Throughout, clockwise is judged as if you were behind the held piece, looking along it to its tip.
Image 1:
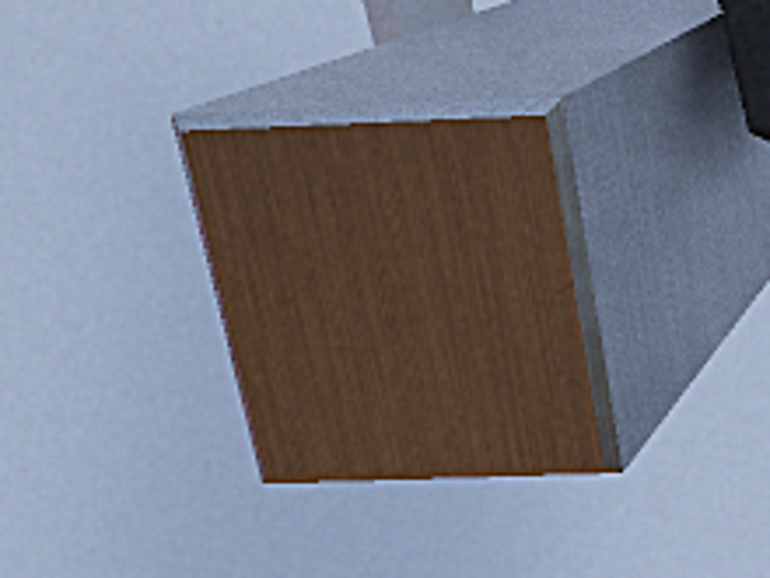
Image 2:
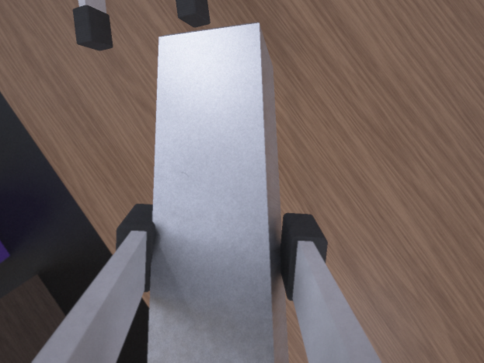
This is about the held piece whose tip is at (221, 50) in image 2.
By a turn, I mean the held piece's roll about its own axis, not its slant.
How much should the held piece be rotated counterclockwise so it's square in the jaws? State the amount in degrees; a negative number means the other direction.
-15
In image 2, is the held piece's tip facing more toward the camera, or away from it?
away
